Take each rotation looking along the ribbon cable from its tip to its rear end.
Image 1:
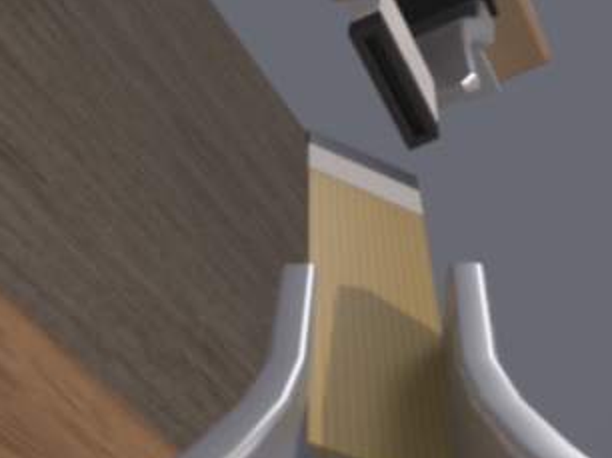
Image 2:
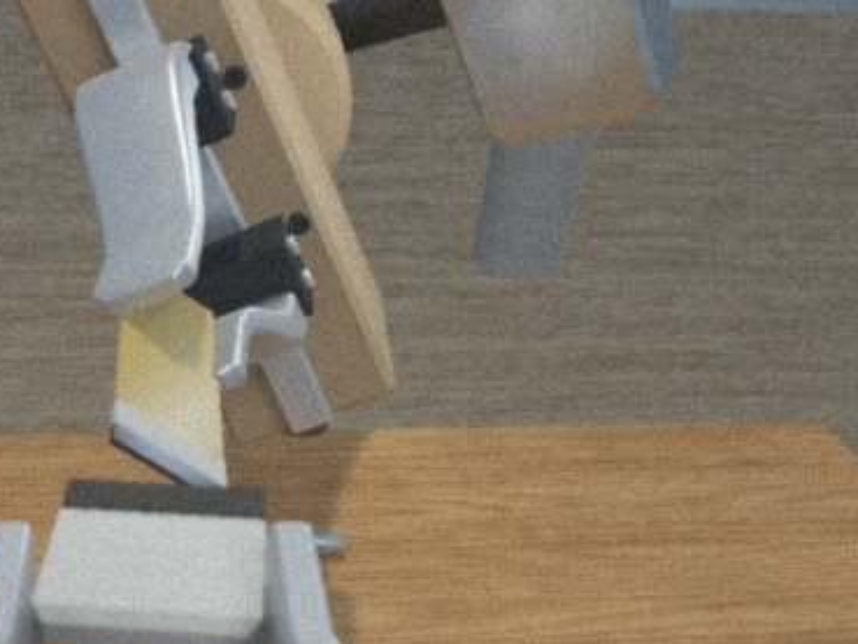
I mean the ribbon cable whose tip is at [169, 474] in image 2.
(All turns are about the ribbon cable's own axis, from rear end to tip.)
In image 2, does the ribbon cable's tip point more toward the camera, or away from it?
Toward
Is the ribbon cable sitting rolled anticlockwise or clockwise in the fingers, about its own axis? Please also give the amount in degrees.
Anticlockwise, 30°
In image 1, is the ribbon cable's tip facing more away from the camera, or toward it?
Away
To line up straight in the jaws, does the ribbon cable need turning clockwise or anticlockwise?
Clockwise
